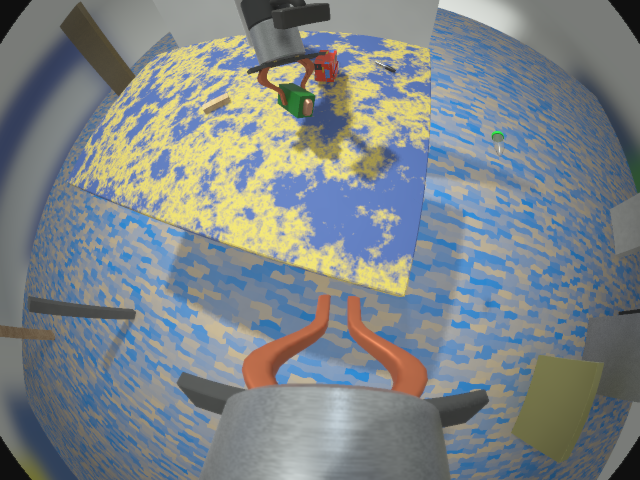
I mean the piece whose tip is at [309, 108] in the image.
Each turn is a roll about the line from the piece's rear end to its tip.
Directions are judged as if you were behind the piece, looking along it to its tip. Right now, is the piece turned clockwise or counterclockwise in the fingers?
counterclockwise
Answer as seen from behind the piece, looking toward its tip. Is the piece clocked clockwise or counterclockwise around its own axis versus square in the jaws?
counterclockwise
